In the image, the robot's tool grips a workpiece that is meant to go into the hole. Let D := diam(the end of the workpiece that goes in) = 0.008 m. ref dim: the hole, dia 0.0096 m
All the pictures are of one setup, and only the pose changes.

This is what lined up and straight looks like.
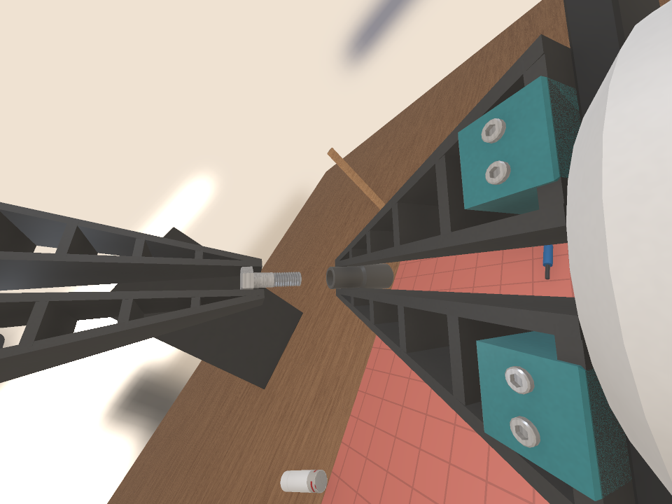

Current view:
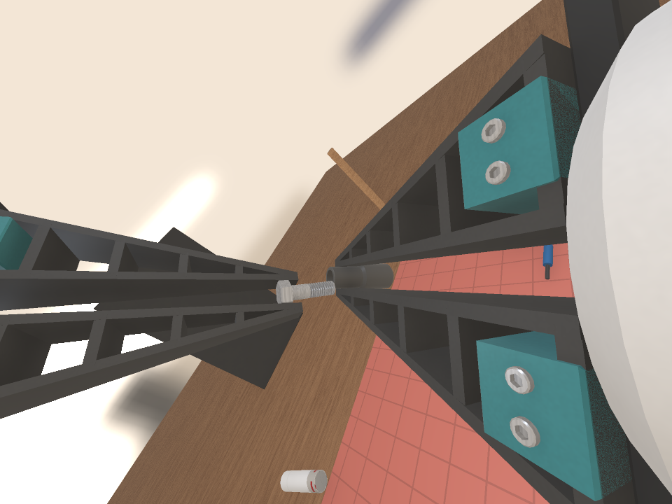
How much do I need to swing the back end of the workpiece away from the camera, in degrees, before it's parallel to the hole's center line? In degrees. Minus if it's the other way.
2
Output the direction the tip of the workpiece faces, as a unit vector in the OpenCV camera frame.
[0.90, -0.05, 0.44]

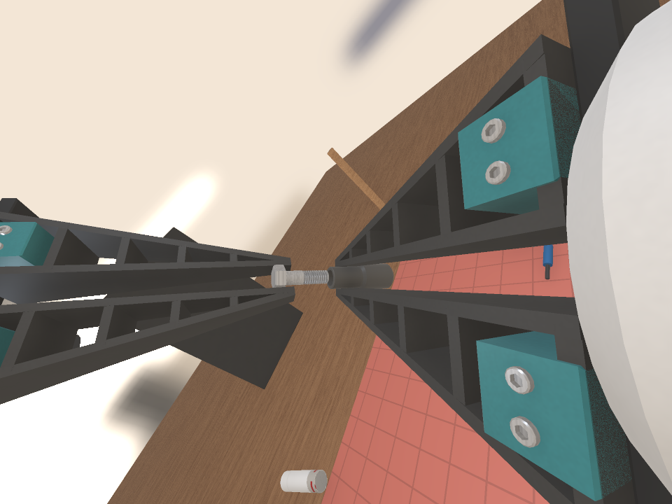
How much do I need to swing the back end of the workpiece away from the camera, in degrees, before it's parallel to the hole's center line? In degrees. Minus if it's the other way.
0
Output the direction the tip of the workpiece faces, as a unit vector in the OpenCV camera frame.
[0.91, 0.02, 0.41]

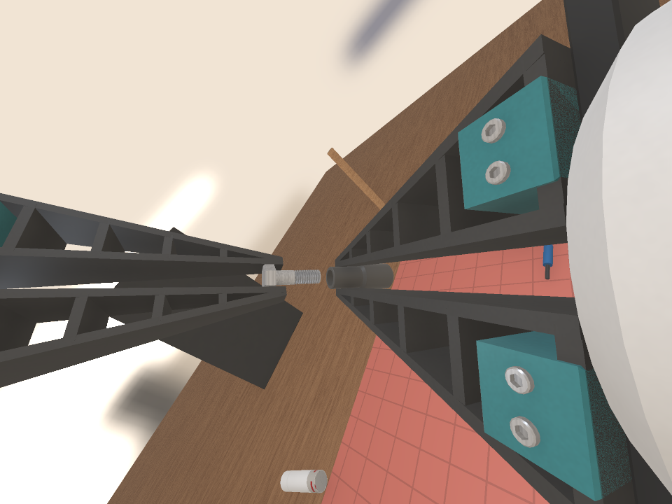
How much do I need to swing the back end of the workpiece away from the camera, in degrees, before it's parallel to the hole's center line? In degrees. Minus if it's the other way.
0
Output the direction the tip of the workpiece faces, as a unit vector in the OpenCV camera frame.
[0.91, 0.01, 0.41]

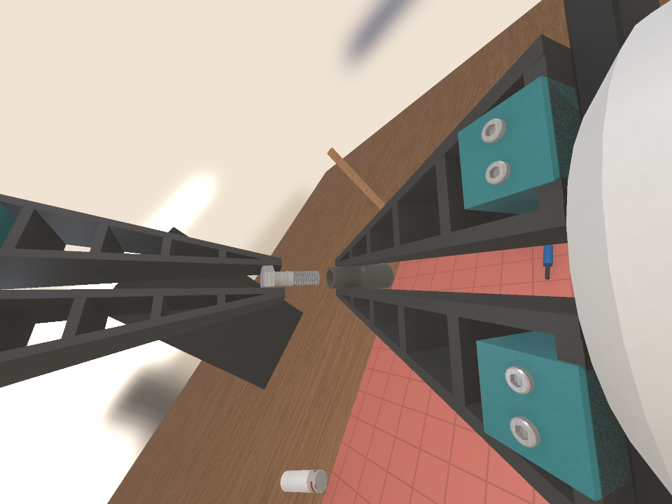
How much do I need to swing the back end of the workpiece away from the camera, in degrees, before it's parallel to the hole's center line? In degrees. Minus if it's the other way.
0
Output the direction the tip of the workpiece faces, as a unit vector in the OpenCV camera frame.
[0.91, 0.02, 0.41]

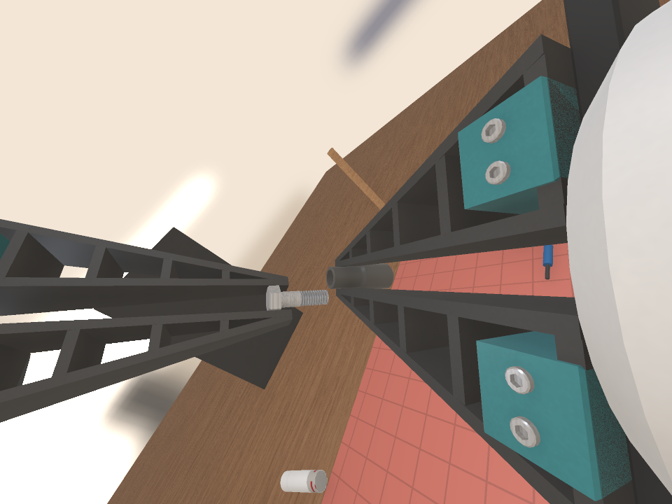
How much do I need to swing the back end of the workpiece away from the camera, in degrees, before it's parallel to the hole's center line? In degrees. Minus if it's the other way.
-2
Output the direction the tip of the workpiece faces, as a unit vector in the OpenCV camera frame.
[0.92, 0.01, 0.38]

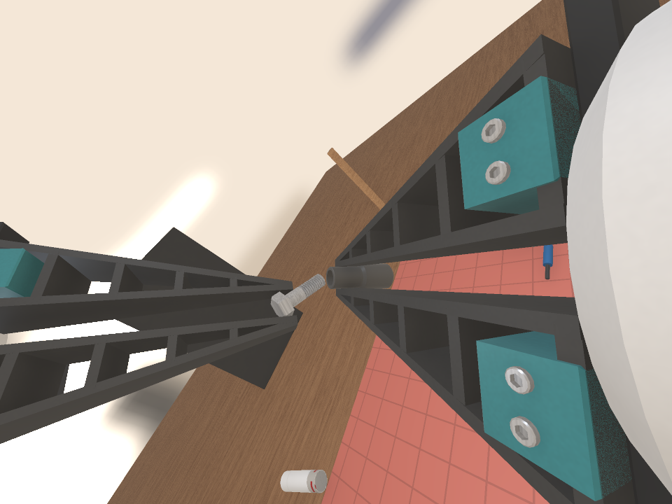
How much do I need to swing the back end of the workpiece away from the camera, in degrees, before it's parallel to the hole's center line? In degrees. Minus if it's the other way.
12
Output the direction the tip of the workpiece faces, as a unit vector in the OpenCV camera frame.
[0.70, -0.44, 0.57]

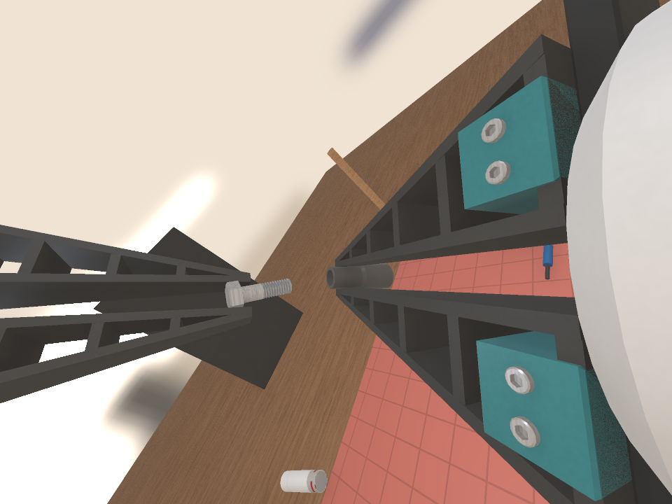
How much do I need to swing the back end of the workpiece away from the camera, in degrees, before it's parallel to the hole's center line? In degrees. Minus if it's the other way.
8
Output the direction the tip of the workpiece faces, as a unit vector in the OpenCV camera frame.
[0.84, -0.11, 0.53]
